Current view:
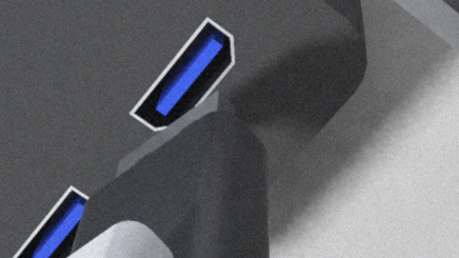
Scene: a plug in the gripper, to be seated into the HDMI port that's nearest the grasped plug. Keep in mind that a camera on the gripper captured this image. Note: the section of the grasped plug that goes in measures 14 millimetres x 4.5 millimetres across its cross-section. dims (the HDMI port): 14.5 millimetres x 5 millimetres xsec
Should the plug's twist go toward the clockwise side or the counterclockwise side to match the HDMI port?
counterclockwise
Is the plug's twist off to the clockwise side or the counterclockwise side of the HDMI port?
clockwise
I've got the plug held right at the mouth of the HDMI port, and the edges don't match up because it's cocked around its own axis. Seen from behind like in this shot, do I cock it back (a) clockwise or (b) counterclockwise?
b
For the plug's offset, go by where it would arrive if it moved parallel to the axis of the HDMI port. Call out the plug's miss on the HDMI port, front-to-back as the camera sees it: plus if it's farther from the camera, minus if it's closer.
+3.7 mm
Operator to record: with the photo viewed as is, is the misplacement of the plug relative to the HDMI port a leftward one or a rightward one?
Rightward
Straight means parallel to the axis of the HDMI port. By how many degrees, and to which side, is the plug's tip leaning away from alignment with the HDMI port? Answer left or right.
3 degrees, left
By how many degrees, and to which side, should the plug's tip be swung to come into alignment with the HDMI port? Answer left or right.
3 degrees, right
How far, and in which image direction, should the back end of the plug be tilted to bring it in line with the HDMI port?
3° to the left
